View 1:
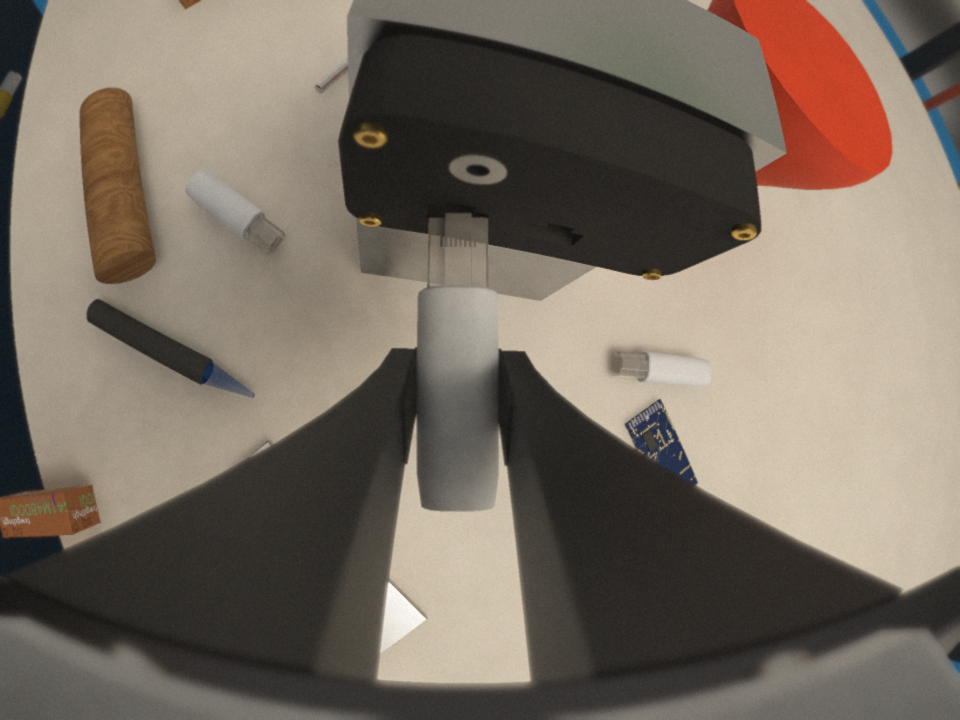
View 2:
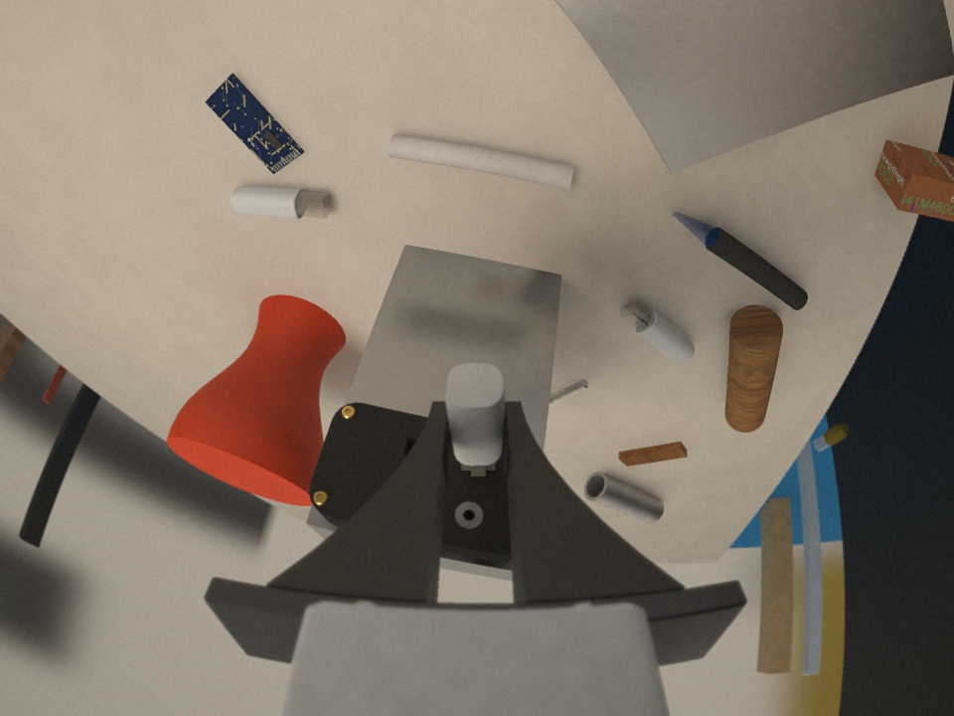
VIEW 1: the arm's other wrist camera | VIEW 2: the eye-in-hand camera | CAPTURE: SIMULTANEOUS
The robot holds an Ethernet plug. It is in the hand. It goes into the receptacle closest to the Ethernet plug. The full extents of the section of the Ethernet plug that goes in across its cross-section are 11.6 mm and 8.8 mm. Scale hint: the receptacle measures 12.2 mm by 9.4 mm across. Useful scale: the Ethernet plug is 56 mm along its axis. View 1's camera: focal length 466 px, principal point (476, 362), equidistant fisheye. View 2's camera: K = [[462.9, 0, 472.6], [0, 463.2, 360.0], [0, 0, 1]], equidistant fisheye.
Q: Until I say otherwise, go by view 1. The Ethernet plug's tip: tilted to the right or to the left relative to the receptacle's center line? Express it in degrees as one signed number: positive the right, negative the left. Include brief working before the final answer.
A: Tip at (458, 223)
50 mm back along its center line: (457, 475)
If it were straight, that would be at (428, 473)
The difference has a component of 29.6 px to the right
At about 5.26 px/mm, that's 29.6 / 5.26 = 5.6 mm
Its back end leans asin(5.6 / 50) = 6° that way, so its tip points to the left
Final answer: -6
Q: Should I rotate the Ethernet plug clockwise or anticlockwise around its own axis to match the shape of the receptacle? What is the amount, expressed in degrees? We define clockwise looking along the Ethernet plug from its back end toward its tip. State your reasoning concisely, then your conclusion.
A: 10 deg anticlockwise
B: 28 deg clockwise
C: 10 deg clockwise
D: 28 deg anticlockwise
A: Across its tip, its midline runs from (429, 223) to (486, 223)
Matched to the receptacle, that would run from (429, 221) to (486, 225)
So it's rolled about 10° anticlockwise
Final answer: C
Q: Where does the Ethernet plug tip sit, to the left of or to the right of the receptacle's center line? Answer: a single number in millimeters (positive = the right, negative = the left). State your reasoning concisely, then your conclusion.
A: Tip at (458, 223), receptacle at (456, 216)
Gap along the axis ≈ 2.0 mm
Pushed straight in, it lands at (459, 214)
Its miss has a component of 2.6 px to the right
Scale that way ≈ 4.85 px/mm
Offset = 2.6 / 4.85 = 0.5 mm
Final answer: 0.5
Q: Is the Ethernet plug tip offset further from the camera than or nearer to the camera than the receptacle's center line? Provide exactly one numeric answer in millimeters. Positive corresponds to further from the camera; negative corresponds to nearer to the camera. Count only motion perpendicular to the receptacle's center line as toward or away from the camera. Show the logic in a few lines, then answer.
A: View 1: tip at (458, 223), receptacle at (456, 216)
View 2: tip at (478, 461), receptacle at (479, 461)
Let g be the gap along the axis, d the offset away from view 1's camera, and s the offset to the right in view 1
s ≈ 0.5 mm
In view 1 it looks 1.4 mm out along the axis: 0.91 g + 0.41 d = 1.4
In view 2 it looks -0.4 mm out along the axis: 0.35 g + 0.91 d - 0.2 s = -0.4
Solving: g = 2.0 mm, d = -1.1 mm
Final answer: -1.1
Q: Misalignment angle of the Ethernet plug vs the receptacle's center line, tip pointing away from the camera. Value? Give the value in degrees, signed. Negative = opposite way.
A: 0
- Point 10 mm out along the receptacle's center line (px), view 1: (450, 261)
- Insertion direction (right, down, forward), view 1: [0.11, -0.99, 0.11]
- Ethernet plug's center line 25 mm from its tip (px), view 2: (477, 434)
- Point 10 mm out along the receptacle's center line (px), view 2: (482, 451)
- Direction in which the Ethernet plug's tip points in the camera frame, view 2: [0.03, 0.54, 0.84]
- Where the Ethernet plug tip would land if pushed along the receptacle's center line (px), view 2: (477, 463)
